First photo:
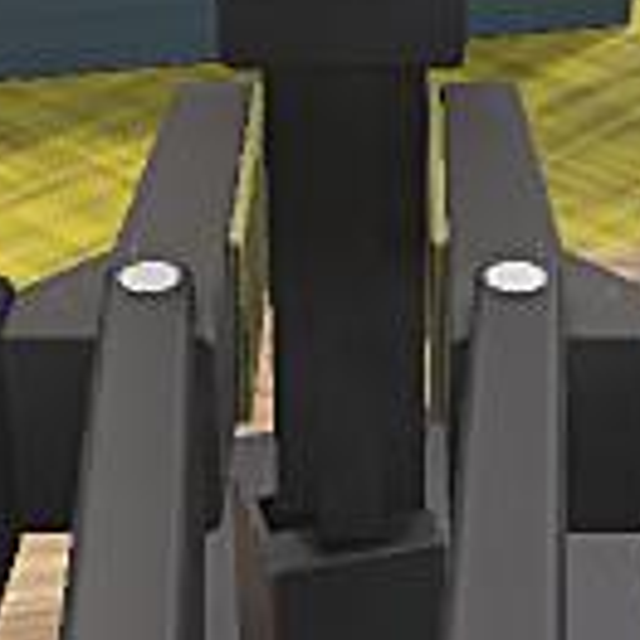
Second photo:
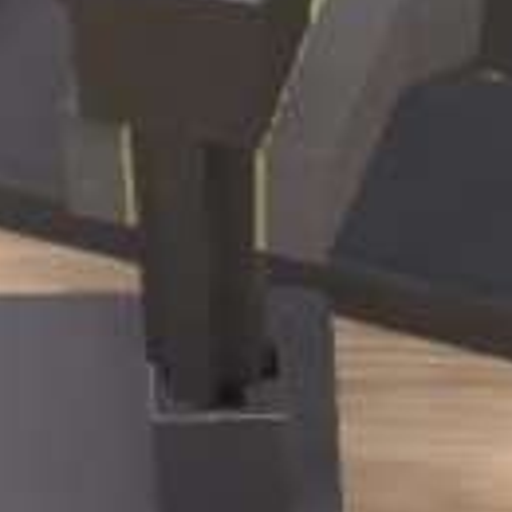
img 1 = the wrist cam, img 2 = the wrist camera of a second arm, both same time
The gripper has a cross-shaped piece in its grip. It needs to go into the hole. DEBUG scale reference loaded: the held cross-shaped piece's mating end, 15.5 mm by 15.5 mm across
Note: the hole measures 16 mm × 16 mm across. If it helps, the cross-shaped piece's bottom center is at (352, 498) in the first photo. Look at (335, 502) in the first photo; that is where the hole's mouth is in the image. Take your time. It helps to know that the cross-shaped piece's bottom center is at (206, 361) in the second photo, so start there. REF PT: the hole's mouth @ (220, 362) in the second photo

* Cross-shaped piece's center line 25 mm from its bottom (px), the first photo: (349, 296)
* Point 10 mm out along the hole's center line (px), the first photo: (334, 424)
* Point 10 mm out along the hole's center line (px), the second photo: (218, 316)
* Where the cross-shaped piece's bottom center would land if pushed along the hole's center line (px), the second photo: (207, 361)
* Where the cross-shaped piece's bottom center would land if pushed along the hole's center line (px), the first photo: (352, 499)
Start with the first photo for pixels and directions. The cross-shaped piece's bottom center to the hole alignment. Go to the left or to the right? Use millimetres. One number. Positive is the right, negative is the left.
-1.7
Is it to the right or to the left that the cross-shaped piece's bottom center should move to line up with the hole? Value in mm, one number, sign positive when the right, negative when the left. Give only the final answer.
-1.7
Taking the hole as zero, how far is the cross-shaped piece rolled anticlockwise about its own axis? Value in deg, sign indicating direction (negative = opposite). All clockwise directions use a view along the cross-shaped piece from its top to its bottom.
-17
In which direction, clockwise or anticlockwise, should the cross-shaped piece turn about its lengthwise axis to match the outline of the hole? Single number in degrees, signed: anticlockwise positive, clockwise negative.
17
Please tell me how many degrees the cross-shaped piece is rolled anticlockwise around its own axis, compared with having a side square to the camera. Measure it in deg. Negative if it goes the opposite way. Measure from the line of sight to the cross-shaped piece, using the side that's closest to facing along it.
-2
